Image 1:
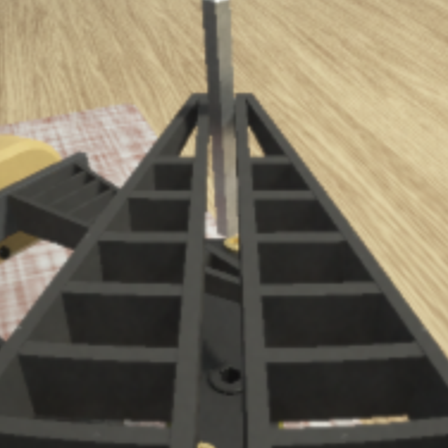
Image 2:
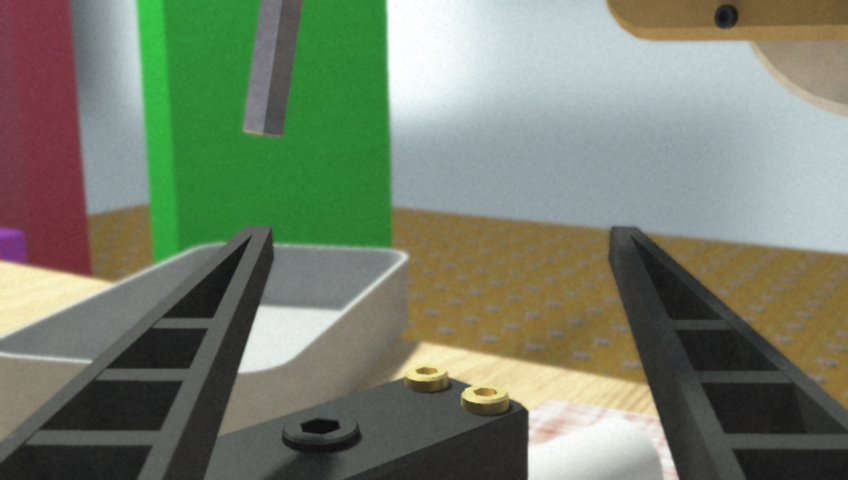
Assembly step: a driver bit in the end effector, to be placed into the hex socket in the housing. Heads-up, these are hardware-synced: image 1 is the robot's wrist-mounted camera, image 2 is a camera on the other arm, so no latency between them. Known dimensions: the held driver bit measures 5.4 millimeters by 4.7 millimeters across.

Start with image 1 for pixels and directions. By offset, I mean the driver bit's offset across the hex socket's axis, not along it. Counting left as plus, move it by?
-1.0 mm

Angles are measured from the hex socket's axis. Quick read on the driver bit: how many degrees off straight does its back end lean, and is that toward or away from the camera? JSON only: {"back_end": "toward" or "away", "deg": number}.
{"back_end": "toward", "deg": 11}

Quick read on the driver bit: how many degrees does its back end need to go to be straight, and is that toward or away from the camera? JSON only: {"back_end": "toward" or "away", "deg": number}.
{"back_end": "away", "deg": 11}

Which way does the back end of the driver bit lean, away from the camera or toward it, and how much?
Toward the camera, 11 degrees.

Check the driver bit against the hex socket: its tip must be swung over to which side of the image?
Left

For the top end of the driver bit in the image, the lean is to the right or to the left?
left

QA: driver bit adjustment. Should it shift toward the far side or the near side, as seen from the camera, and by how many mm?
Near side, 7.3 mm

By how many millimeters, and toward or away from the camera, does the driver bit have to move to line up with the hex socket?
7.3 mm toward the camera.

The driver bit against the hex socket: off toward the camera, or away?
away
